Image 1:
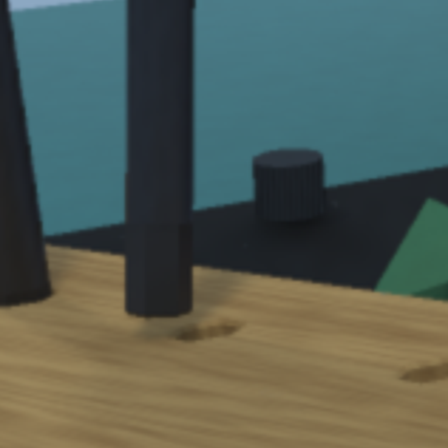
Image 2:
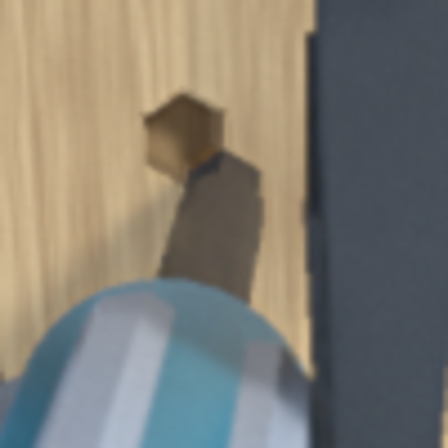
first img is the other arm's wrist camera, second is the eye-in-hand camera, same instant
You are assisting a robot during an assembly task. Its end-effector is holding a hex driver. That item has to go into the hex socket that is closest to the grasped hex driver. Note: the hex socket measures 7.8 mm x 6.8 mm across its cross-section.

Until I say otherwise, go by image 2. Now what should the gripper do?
Swing the hex driver's rear end 10° to the right, pivoting on its tip. Move the hex driver 3.2 mm to the left and 3.8 mm toward the top of the picture. Then push it straight in.
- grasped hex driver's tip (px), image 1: (158, 314)
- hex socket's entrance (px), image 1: (206, 330)
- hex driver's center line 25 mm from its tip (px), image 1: (160, 81)
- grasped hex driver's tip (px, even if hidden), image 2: (226, 191)
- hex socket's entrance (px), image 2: (185, 141)
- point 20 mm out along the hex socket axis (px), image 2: (212, 190)
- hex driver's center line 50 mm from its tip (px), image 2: (188, 351)
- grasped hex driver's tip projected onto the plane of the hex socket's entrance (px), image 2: (223, 186)
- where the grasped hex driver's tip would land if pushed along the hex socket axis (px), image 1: (161, 334)
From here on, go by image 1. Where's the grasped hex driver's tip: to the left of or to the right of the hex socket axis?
left
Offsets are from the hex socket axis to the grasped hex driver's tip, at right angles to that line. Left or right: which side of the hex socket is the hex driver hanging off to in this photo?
left
